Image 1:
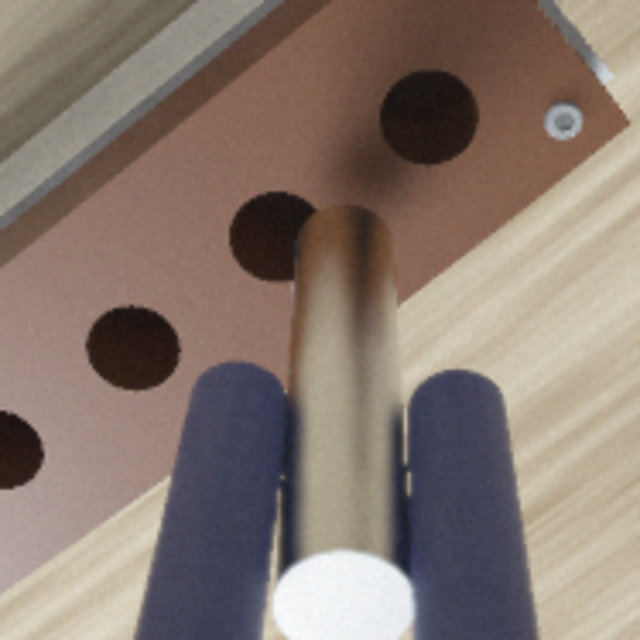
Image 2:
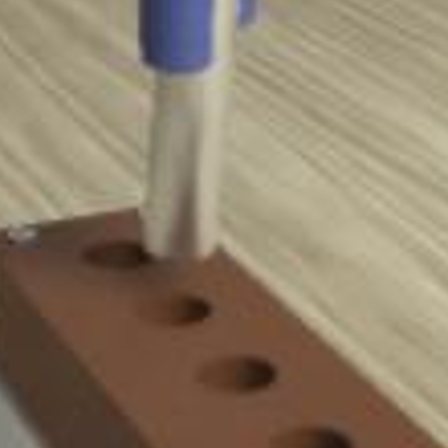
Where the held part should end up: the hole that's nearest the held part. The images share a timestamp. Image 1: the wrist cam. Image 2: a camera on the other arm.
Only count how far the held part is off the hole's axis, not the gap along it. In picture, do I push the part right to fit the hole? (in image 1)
No
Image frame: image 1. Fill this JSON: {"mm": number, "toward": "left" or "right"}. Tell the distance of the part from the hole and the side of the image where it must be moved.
{"mm": 7.2, "toward": "left"}
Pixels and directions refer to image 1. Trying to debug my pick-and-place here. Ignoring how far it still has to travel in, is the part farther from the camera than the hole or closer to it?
Closer
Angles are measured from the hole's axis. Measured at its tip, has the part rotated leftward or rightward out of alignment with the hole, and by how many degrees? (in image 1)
Rightward, 2°
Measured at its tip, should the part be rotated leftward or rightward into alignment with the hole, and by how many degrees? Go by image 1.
Leftward, 2°
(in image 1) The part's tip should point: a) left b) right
a
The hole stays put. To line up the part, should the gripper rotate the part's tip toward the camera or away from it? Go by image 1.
Rotate the tip 6° away from the camera.
